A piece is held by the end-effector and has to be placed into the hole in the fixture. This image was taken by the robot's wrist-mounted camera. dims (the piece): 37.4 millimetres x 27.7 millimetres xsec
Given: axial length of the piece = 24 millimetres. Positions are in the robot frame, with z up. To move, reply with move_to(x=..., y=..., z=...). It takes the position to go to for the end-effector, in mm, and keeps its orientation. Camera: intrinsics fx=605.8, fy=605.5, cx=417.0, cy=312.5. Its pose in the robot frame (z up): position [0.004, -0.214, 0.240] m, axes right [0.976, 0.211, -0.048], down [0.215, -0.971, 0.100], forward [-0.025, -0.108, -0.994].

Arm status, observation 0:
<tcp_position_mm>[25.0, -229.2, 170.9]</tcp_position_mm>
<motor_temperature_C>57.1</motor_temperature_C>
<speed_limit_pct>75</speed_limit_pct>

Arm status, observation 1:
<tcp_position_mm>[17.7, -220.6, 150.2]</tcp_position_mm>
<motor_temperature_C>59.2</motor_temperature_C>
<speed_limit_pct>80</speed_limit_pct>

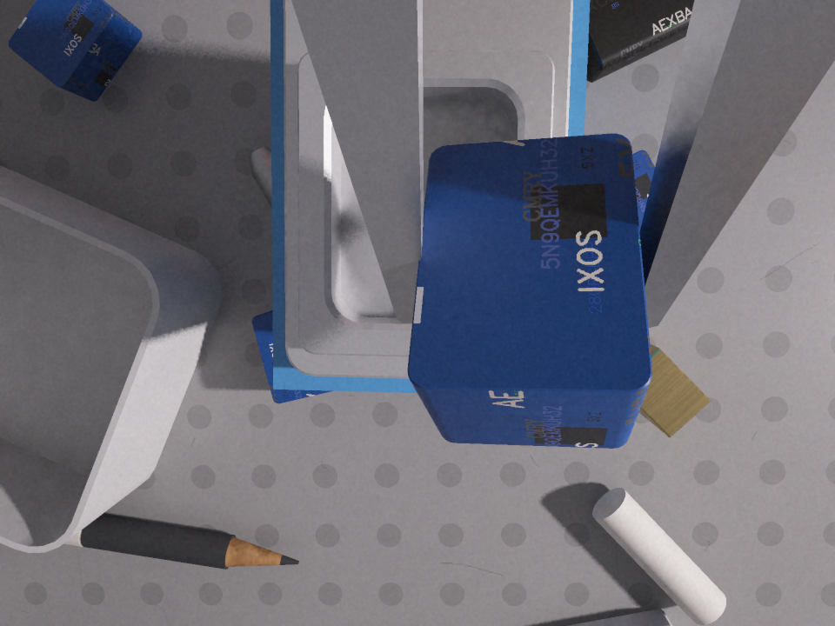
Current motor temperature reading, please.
59.2 C
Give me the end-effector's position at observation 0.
[25.0, -229.2, 170.9]
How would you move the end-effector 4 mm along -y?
move_to(x=17.7, y=-224.6, z=150.2)
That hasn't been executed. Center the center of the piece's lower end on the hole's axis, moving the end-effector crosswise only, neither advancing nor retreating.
move_to(x=-4.7, y=-203.9, z=150.2)
